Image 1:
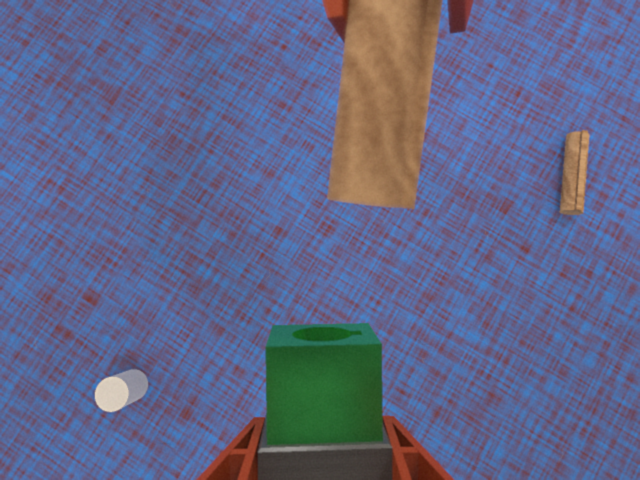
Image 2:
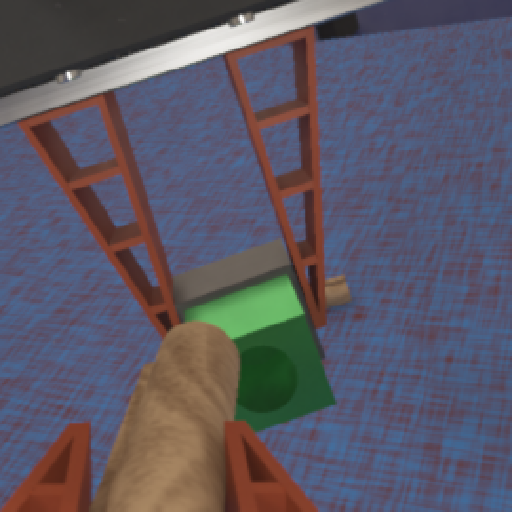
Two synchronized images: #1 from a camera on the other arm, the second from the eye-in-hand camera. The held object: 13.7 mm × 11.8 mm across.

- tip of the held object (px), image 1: (363, 202)
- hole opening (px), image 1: (322, 333)
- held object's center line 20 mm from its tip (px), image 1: (379, 74)
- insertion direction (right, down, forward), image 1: [0.01, 1.00, 0.01]
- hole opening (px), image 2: (262, 379)
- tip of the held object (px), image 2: (198, 361)
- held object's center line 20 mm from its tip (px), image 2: (182, 432)
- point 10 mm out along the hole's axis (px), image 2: (270, 410)
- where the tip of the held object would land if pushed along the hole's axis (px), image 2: (190, 290)
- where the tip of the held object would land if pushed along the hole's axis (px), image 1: (365, 362)

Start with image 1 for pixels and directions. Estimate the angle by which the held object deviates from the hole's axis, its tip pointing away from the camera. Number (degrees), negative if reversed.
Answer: 6

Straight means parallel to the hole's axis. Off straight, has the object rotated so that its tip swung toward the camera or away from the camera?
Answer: Away from the camera

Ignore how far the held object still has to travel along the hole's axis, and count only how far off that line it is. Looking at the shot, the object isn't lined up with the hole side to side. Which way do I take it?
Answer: Left

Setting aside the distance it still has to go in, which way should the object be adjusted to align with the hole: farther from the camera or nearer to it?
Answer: Farther

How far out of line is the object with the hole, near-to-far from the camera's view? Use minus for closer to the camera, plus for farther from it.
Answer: -19.2 mm

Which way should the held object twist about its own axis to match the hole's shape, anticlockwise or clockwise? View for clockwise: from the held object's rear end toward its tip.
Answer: anticlockwise

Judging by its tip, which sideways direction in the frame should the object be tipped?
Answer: Right

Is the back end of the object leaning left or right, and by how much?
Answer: Right, 7°

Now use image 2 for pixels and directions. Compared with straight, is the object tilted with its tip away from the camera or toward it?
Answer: It's tilted with its tip away from the camera.

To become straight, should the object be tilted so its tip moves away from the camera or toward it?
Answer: It should be tilted so its tip moves toward the camera.

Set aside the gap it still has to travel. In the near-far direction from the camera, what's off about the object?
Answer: It's too near the camera.

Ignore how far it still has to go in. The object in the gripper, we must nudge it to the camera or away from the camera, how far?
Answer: Away from the camera, 18.4 mm.
